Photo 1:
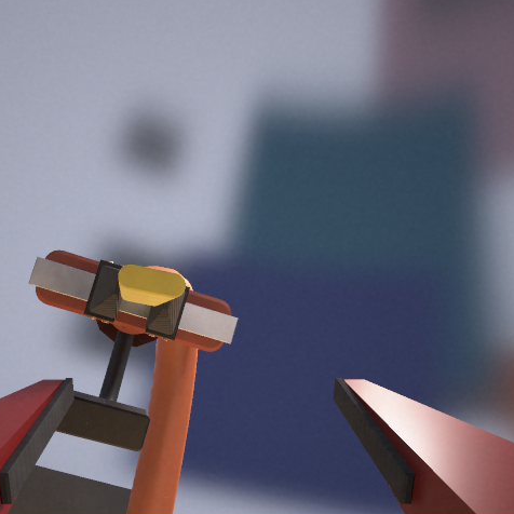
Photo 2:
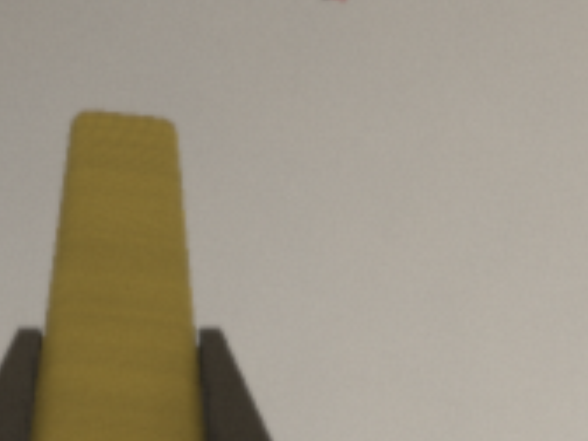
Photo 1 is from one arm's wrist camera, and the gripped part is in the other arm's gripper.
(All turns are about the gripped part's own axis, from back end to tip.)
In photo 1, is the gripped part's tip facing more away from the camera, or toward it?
toward
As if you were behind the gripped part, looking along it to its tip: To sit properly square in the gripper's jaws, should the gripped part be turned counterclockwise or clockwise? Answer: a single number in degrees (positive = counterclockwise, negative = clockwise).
6
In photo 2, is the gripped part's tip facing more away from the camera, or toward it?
away
